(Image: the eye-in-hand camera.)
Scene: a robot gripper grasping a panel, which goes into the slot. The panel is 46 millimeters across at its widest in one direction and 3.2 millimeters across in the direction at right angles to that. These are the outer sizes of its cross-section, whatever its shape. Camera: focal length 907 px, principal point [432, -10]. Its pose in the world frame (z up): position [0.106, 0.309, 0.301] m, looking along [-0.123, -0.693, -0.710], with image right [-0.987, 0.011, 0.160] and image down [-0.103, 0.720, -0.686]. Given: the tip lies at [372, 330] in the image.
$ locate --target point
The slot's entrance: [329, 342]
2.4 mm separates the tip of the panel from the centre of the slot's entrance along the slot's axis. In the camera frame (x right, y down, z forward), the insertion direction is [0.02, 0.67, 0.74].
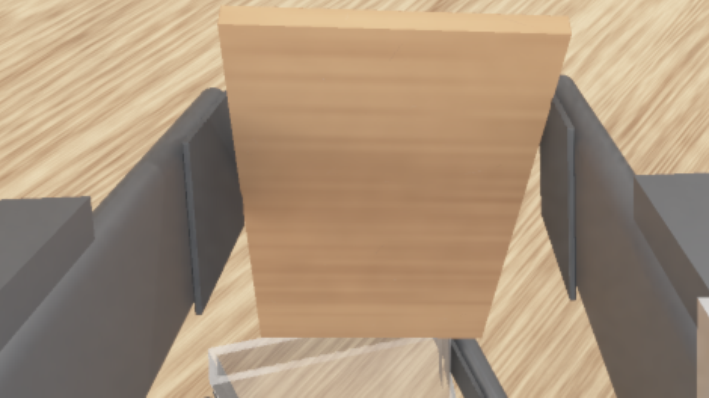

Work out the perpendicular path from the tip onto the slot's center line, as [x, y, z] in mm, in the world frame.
[9.1, 1.3, -1.7]
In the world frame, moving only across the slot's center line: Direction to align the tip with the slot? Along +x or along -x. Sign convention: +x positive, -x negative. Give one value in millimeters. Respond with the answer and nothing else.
9
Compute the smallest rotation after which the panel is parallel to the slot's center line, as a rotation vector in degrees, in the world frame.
[-1, 6, 0]
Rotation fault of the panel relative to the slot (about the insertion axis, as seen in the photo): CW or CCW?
CW
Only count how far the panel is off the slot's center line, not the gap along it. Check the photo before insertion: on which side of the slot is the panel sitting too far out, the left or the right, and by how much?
The right, 9 mm
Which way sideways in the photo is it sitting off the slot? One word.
right
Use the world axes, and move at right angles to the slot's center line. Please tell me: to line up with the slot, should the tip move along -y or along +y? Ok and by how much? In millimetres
1 mm +y
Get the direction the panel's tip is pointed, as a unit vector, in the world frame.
[-0.08, -0.01, -1.00]
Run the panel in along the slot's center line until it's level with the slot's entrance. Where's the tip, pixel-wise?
[373, 335]
